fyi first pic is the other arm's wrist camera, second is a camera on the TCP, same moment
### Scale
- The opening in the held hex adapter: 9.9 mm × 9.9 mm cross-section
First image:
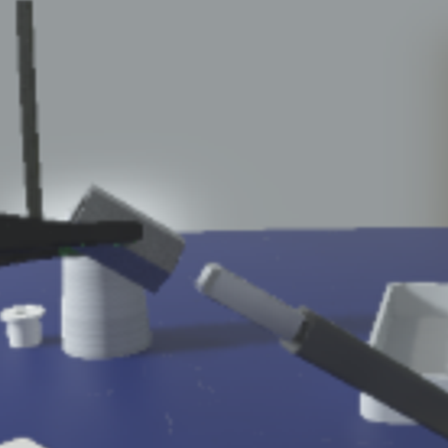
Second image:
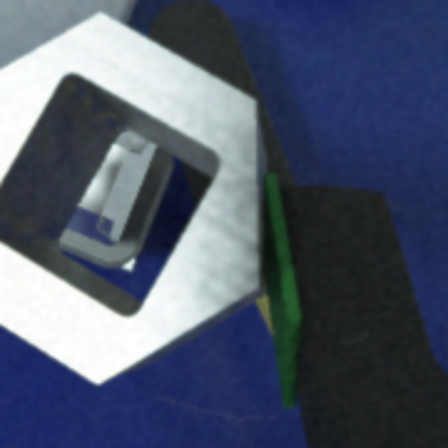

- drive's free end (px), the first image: (204, 275)
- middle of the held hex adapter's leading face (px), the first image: (168, 264)
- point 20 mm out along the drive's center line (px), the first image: (147, 243)
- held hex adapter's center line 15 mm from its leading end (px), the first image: (123, 238)
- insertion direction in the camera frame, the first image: [0.77, 0.41, 0.50]
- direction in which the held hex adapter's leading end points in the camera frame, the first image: [0.81, 0.44, 0.39]
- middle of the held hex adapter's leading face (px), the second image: (149, 222)
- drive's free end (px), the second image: (82, 169)
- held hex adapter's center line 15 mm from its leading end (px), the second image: (127, 209)
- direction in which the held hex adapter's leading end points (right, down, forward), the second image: [0.12, 0.26, 0.96]
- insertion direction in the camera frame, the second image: [0.01, 0.22, 0.98]
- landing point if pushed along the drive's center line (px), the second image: (146, 223)
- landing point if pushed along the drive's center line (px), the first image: (207, 286)

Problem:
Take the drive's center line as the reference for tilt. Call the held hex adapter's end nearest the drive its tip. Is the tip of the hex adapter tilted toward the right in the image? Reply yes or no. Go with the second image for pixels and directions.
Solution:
yes

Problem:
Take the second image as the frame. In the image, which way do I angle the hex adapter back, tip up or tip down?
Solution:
Tip up

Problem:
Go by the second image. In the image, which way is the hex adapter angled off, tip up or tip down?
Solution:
Tip down

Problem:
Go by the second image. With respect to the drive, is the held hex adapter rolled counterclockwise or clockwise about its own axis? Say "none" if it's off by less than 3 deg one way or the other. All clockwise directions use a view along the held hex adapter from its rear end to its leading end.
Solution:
clockwise

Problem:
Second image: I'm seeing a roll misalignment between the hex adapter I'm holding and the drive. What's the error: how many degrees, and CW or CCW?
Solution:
8° CW

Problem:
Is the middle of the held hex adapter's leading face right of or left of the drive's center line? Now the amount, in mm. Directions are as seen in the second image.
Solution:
right, 5.1 mm

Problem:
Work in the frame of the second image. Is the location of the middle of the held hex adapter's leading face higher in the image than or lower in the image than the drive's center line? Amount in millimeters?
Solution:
lower, 4.2 mm

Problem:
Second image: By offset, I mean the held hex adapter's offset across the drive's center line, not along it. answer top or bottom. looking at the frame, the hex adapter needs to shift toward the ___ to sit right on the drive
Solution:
top

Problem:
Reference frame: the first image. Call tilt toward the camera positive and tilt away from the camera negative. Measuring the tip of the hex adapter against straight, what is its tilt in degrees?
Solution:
+7°

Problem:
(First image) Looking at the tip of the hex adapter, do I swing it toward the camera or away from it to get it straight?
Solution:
Away

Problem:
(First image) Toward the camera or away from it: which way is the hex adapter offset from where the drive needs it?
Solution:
Toward

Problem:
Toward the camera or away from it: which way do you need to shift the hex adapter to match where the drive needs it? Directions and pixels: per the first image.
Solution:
Away
